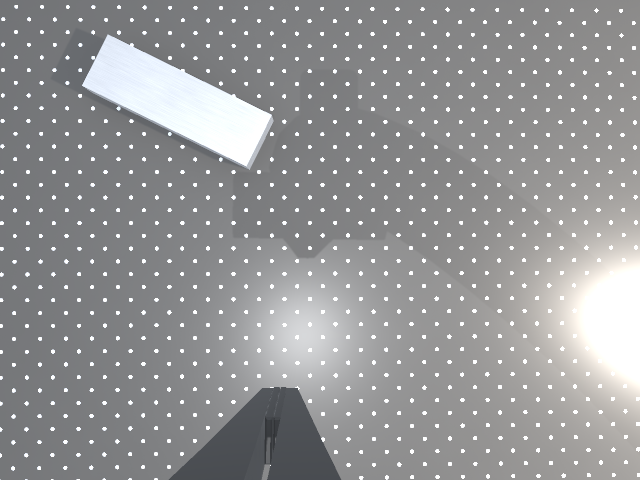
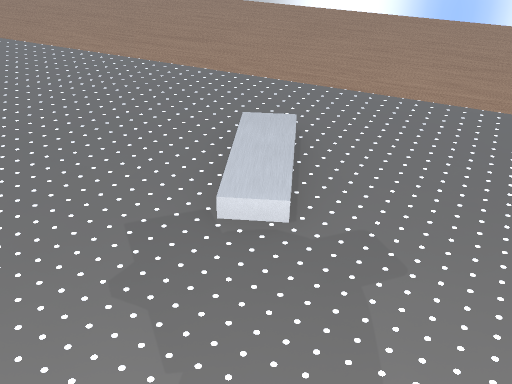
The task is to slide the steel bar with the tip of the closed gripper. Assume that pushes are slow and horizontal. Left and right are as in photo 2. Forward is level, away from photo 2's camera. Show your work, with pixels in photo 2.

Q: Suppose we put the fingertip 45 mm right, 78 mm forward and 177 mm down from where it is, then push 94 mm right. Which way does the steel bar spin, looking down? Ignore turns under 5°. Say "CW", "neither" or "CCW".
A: Center of mass: (262, 159)
Path: (142, 201) to (302, 203)
Looking along the push, its line passes 63 mm right of the center of mass.
Pushing on the right turns it counterclockwise.
Answer: CCW
